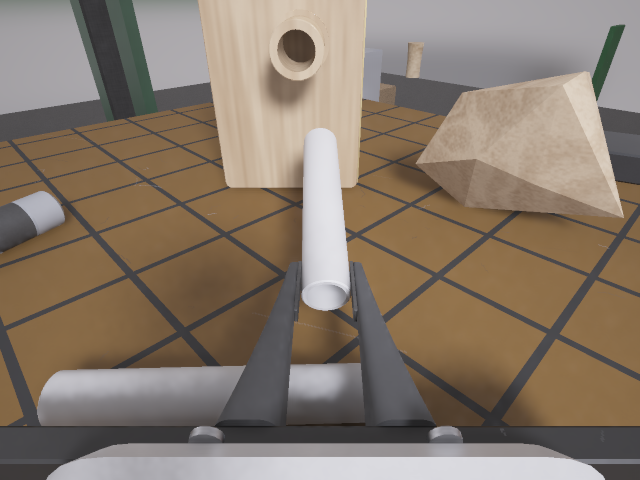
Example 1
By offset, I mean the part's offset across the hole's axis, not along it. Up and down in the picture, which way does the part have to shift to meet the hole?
Up
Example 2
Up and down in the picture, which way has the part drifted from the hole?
Down
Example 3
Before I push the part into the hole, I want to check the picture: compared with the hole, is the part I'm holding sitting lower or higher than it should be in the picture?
lower
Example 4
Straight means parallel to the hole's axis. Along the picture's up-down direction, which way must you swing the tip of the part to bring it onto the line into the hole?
Downward
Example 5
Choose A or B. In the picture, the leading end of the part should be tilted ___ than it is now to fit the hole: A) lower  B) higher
A
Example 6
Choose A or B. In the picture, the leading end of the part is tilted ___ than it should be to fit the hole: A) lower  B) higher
B
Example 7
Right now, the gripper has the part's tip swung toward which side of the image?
Left
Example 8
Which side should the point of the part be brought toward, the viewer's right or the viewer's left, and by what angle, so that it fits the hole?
The viewer's right, 1.8°
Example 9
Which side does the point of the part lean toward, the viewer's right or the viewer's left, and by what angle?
The viewer's left, 1.8°
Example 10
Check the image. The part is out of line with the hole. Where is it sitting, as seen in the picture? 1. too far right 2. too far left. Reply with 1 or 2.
1
